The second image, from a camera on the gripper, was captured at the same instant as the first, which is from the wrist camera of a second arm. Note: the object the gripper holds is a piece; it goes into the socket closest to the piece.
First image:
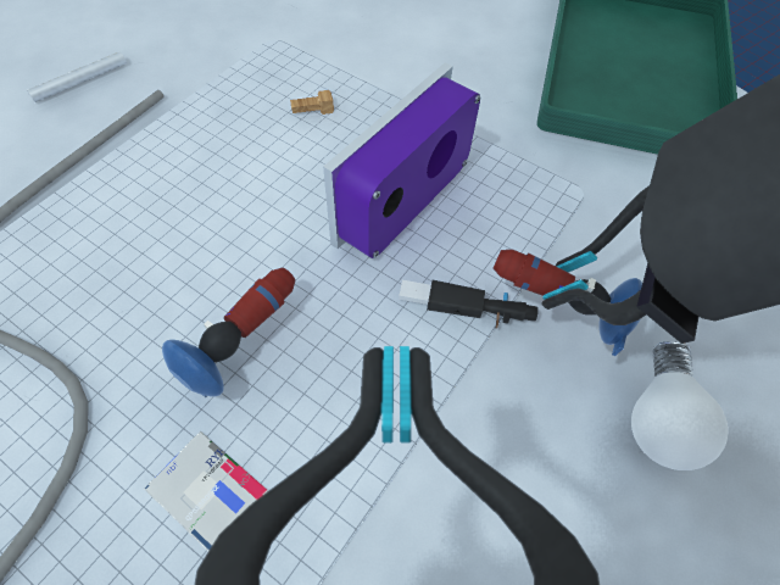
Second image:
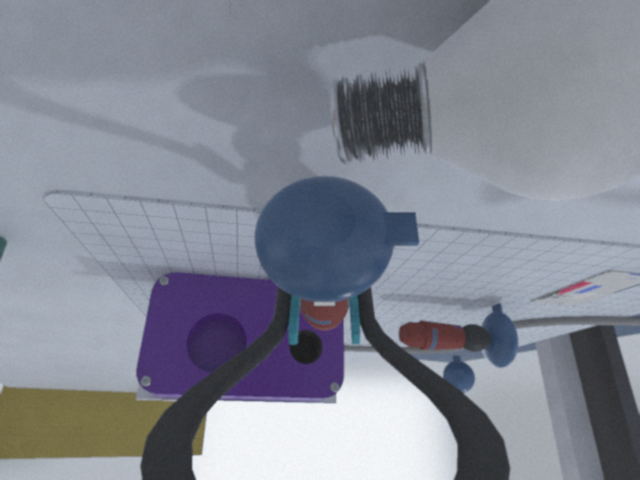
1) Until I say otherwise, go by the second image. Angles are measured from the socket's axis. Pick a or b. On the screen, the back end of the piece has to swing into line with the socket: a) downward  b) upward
a
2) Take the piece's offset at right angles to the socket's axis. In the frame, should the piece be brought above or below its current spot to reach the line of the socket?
Below
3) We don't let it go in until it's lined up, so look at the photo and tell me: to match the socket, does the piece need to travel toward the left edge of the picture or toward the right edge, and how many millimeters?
Toward the right edge, 4.5 mm
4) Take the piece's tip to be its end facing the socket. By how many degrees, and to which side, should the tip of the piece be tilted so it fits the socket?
13.1° to the left
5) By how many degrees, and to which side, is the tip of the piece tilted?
13.1° to the right
